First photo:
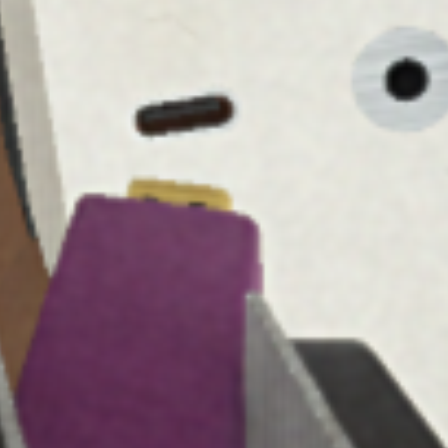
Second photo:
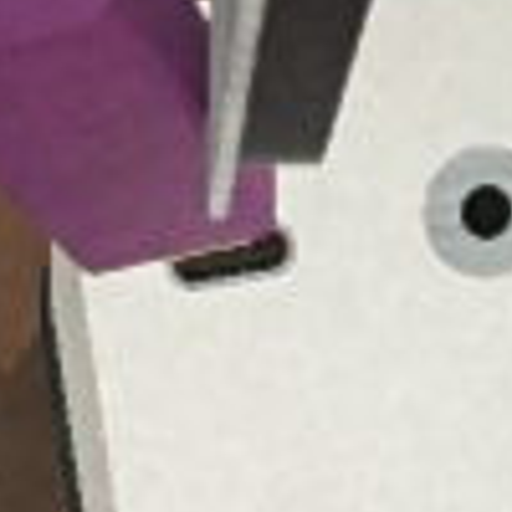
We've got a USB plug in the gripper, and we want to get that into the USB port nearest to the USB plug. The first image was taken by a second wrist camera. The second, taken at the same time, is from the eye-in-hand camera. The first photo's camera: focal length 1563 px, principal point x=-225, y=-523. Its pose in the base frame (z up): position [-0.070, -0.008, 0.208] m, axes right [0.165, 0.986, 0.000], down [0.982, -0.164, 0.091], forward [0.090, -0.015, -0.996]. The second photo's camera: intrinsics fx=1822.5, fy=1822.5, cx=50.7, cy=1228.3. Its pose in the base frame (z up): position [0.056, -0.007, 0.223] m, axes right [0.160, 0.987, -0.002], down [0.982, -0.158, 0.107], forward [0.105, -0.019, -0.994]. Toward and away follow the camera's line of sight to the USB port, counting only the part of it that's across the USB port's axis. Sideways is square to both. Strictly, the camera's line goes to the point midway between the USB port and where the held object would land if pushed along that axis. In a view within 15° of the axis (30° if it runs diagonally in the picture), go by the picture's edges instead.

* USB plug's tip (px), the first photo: x=179, y=194
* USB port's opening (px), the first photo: x=184, y=115
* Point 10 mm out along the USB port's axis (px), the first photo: x=216, y=177
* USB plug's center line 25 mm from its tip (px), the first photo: x=133, y=409
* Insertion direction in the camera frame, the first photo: [0.00, -0.09, 1.00]
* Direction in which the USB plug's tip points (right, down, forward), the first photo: [0.36, -0.14, 0.92]
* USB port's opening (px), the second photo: x=230, y=255
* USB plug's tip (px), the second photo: x=206, y=235
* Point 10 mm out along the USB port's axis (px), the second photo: x=244, y=194
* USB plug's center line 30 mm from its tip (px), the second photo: x=51, y=45
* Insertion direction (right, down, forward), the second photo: [0.00, -0.11, 0.99]
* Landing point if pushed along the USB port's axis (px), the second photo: x=196, y=285
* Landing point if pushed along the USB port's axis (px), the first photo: x=153, y=139

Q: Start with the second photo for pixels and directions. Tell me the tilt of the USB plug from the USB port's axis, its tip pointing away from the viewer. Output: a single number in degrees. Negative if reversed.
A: 7.8

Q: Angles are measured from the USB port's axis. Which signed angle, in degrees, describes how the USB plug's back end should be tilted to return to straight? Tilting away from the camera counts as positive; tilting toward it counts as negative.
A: +7.8°

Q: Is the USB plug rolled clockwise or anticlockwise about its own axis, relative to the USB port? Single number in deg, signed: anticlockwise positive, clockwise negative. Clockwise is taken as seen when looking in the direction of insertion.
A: -4.8

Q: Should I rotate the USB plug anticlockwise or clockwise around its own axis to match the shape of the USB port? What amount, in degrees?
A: Anticlockwise, 4.8 degrees

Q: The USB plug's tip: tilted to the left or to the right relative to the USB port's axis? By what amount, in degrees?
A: Right, 19.9 degrees

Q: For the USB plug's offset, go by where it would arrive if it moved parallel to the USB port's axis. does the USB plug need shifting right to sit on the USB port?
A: yes

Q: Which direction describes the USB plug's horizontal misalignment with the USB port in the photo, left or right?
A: Left

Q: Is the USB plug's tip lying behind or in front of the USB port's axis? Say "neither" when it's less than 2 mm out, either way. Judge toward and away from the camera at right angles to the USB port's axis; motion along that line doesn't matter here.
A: In front

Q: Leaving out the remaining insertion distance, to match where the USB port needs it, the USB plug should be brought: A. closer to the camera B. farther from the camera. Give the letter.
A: B
